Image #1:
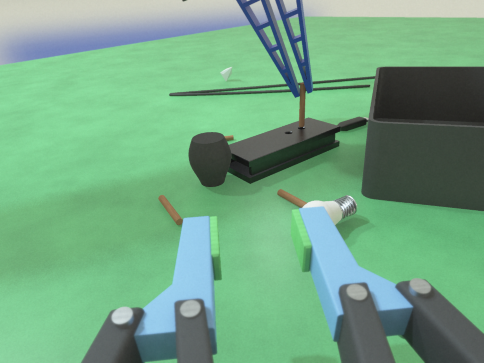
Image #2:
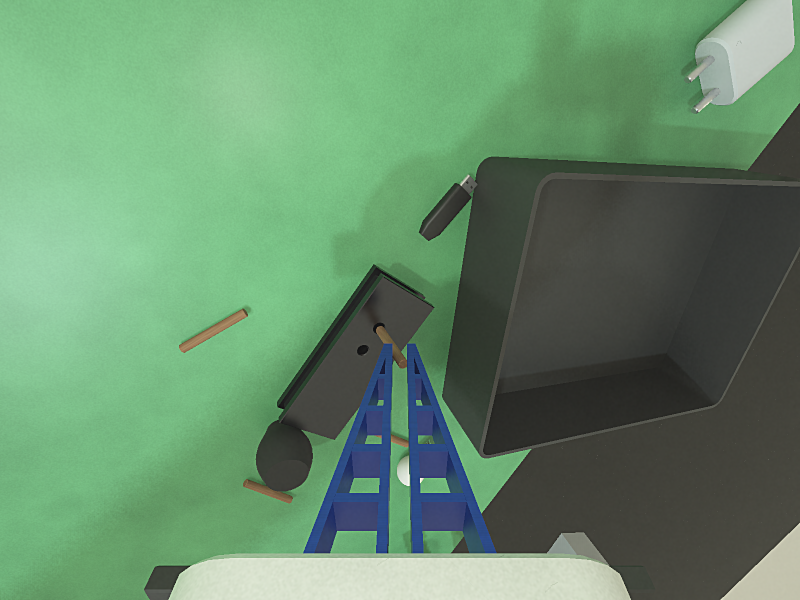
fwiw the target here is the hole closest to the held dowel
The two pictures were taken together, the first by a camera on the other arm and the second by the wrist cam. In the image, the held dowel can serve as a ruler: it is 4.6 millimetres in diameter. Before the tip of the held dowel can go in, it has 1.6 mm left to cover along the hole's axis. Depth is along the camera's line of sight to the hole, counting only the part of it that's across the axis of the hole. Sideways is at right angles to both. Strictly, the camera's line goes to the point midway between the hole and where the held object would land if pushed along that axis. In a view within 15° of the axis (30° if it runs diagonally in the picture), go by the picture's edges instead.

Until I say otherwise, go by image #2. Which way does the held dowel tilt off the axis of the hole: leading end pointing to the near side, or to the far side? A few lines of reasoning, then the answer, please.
If it were straight, the held dowel would be seen about 34° from end-on
It's seen about 32° from end-on
Its tail end leans 34 - 32 = 2° to the near side, so its leading end points to the far side
So: far side
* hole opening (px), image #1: (301, 128)
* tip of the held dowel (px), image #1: (301, 126)
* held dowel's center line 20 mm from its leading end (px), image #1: (302, 102)
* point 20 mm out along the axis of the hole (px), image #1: (301, 104)
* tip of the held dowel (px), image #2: (380, 329)
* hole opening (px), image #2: (379, 328)
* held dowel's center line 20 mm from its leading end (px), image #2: (392, 348)
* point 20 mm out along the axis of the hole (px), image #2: (391, 348)
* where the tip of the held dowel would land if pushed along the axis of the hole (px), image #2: (379, 328)
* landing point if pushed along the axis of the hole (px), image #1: (301, 128)
